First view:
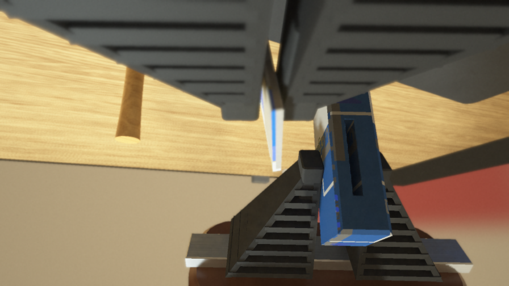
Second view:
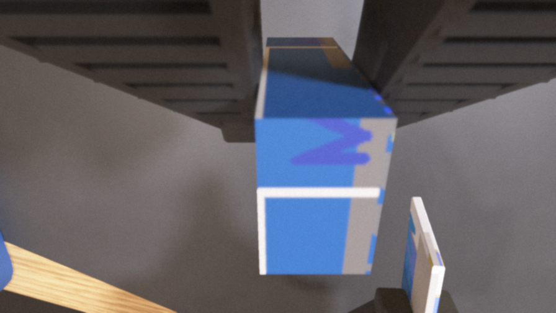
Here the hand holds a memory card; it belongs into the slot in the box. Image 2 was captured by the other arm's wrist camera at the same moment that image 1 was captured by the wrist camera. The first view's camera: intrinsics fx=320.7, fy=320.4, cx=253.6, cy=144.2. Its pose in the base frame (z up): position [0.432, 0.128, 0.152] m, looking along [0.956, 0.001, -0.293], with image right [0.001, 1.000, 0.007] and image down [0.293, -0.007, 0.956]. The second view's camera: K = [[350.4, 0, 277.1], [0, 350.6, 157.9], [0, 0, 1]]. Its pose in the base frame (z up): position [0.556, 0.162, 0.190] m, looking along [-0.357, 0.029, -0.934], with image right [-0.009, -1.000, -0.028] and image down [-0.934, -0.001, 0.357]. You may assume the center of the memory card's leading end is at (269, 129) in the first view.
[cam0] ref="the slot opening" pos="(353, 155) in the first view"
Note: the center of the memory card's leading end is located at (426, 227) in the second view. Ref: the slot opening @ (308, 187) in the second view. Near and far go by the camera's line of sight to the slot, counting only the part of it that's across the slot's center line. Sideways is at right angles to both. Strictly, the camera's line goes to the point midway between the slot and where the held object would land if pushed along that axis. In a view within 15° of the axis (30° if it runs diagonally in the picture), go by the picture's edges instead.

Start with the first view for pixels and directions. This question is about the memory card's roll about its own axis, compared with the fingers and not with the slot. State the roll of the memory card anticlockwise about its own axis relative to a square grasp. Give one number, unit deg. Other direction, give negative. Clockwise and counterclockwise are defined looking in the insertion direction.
8
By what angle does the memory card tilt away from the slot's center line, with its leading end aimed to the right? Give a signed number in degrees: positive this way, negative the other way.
3
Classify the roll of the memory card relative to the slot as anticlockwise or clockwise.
Anticlockwise
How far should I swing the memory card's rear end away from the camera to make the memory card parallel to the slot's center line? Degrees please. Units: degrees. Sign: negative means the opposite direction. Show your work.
Leading end at (269, 129)
30 mm back along its center line: (265, 59)
If it were straight, that would be at (277, 55)
The difference has a component of 7.7 px nearer to the camera
At about 4.41 px/mm, that's 7.7 / 4.41 = 1.7 mm
Its rear end leans asin(1.7 / 30) = 3° that way, so its leading end points further from the camera
Final answer: 3
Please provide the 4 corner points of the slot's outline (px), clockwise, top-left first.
(344, 119), (353, 119), (363, 195), (353, 195)
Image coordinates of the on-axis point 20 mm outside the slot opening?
(377, 123)
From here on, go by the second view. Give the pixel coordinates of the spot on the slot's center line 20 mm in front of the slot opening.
(305, 262)
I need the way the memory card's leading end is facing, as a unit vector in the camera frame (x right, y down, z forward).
[-0.07, -0.89, -0.45]
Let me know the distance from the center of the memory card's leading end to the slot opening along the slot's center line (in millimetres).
11.5 mm
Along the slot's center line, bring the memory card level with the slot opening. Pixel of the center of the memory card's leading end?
(437, 182)
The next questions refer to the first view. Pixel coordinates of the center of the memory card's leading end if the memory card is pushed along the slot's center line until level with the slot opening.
(267, 147)
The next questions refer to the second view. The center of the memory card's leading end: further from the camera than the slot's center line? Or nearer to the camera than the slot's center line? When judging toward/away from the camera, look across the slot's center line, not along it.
Further
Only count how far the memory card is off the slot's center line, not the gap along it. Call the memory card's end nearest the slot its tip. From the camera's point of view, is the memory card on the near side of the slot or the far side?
The far side.
